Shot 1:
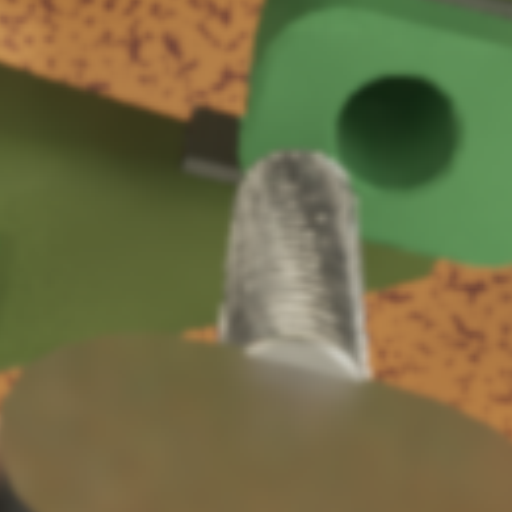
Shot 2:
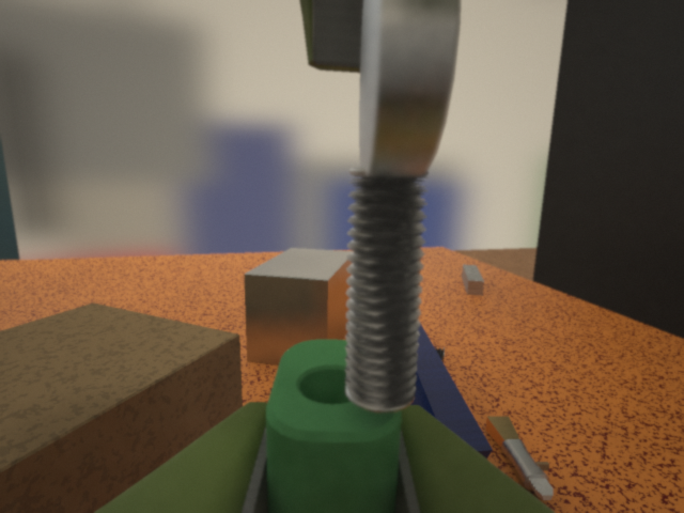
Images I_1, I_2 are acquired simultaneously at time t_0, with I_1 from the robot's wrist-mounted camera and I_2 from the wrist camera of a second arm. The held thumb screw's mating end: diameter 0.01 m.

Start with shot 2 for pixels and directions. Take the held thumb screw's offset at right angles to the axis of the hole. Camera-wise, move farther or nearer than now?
Farther

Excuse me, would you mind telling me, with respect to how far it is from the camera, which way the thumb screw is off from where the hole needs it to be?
Too near the camera

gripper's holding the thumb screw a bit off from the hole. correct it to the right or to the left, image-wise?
to the left

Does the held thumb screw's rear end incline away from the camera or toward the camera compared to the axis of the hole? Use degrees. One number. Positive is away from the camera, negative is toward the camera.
0

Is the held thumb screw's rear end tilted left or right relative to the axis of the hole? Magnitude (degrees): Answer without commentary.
left, 1°
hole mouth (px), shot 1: (396, 135)
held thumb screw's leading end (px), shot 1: (295, 202)
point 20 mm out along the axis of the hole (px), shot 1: (413, 245)
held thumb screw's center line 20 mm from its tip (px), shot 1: (293, 323)
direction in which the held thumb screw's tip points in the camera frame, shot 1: [0.00, -0.22, 0.97]
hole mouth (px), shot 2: (332, 382)
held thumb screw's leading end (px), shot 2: (380, 393)
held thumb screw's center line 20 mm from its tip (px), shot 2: (385, 254)
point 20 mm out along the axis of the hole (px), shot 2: (335, 260)
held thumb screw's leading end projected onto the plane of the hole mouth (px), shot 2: (379, 409)
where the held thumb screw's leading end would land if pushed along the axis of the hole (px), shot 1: (296, 189)

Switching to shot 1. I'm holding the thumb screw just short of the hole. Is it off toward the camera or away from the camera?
It's off away from the camera.

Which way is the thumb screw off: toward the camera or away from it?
Away from the camera, 4.2 mm.
